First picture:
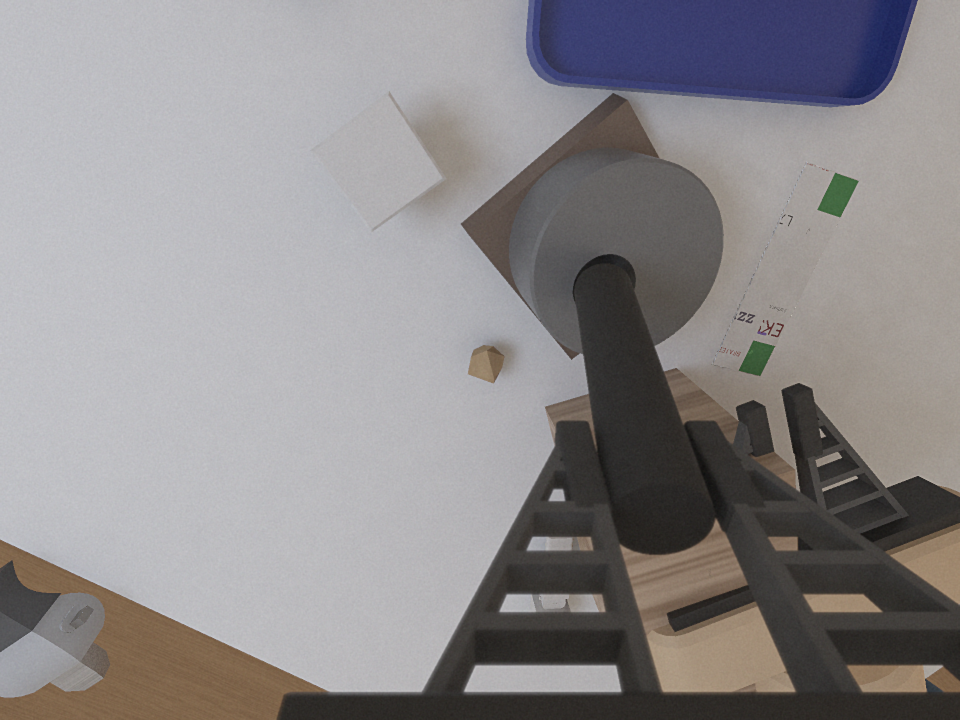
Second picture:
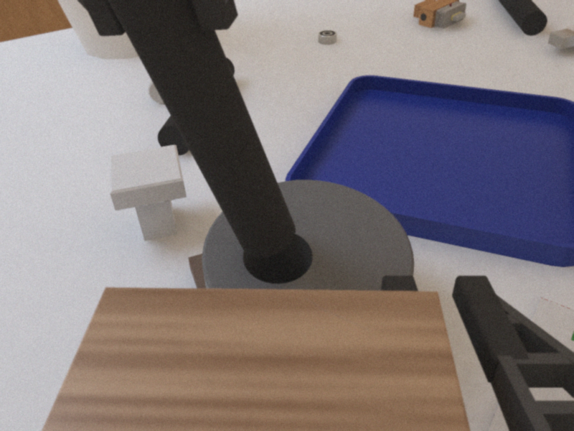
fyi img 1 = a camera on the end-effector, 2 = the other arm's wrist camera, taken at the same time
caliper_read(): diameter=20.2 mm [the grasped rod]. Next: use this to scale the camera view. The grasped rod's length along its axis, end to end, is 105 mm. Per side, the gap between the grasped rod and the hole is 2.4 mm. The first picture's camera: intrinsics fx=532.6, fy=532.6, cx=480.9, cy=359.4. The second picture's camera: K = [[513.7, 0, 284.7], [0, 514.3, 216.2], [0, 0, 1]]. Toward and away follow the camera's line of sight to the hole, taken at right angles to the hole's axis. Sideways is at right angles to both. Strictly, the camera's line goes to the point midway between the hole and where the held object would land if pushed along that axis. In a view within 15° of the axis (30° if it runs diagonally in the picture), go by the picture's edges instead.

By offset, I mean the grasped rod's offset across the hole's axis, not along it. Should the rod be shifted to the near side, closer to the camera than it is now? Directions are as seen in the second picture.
Yes
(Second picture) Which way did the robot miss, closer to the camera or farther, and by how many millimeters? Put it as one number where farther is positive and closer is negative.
+3.1 mm
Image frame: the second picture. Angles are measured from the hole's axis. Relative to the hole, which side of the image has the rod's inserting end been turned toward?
Right
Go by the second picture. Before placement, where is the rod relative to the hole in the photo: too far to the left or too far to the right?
It's too far to the left.
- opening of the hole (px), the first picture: [604, 286]
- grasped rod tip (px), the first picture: [602, 289]
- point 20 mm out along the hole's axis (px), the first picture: [627, 306]
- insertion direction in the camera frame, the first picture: [-0.19, -0.46, 0.87]
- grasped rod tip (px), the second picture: [267, 235]
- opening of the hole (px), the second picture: [277, 255]
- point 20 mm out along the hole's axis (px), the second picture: [277, 216]
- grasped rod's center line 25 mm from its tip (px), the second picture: [243, 184]
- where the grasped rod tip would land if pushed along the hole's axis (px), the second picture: [268, 249]
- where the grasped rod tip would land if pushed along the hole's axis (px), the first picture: [594, 282]
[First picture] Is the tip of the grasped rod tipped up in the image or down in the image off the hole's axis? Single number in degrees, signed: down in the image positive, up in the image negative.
-14
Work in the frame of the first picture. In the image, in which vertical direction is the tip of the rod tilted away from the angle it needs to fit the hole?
Up
